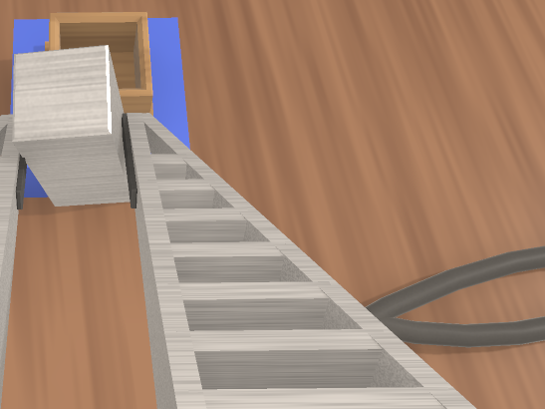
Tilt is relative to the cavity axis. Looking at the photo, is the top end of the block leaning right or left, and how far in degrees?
Left, 8.7°
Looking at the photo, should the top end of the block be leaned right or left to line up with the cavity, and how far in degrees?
Right, 8.7°
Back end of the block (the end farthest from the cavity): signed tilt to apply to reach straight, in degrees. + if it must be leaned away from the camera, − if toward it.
5.5°
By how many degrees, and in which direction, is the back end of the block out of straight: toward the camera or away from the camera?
5.5°, toward the camera
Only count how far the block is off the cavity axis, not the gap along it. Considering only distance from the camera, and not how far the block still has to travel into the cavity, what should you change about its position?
Move it farther from the camera
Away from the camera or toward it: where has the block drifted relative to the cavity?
Toward it
